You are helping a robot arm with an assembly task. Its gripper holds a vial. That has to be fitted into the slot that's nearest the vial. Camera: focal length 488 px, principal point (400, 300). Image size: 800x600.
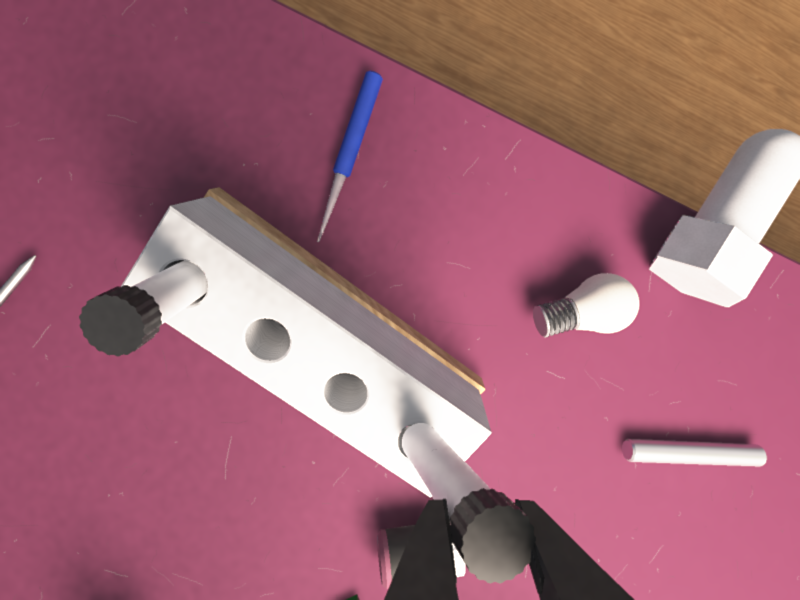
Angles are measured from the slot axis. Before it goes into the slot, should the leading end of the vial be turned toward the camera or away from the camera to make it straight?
toward
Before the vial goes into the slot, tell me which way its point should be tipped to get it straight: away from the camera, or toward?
Toward
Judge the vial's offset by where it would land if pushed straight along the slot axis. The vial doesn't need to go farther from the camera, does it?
Yes, it does.
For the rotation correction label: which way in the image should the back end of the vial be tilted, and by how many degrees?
Left, 13°
